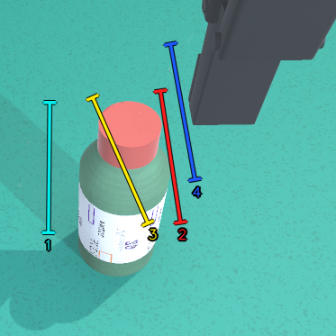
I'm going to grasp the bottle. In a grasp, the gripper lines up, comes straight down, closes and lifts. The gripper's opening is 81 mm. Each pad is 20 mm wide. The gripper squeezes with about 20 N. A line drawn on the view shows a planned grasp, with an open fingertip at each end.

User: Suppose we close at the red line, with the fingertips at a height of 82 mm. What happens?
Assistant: It slips out as the fingers close.
